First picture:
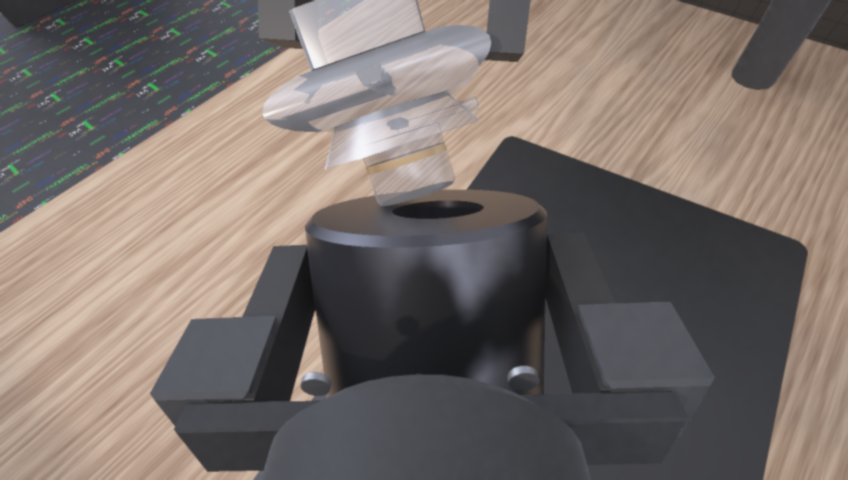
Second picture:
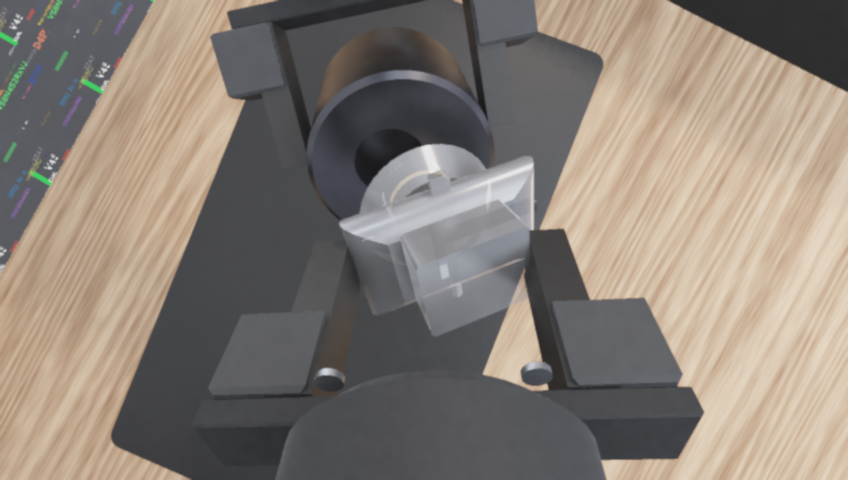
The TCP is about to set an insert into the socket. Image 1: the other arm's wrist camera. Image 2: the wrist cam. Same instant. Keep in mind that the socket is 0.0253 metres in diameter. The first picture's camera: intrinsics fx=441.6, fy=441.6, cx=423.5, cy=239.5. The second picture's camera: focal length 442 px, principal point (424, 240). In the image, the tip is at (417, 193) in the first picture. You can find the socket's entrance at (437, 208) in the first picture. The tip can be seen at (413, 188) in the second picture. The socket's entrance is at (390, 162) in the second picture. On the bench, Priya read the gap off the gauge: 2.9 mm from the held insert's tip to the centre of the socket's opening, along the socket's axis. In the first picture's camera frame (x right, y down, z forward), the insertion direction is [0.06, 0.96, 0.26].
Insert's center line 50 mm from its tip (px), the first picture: (361, 17)
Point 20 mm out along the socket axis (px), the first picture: (434, 134)
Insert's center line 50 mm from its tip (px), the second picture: (473, 276)
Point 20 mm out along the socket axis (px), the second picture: (393, 193)
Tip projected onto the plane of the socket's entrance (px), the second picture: (413, 184)
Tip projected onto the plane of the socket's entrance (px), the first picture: (417, 202)
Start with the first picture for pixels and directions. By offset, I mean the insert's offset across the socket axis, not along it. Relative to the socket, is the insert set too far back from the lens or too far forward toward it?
Too far back from the lens, 10 mm.
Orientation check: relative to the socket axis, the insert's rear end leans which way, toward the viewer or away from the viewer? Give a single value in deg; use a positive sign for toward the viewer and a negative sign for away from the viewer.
-1.9
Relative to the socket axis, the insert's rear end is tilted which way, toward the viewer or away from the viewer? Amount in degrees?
Away, 1.9 degrees
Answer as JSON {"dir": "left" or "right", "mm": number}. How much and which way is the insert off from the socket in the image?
{"dir": "left", "mm": 6}
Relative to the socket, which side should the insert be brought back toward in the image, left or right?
Right
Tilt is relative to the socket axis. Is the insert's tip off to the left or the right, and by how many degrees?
The right, 14.1°
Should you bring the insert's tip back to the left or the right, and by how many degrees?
The left, 14.1°
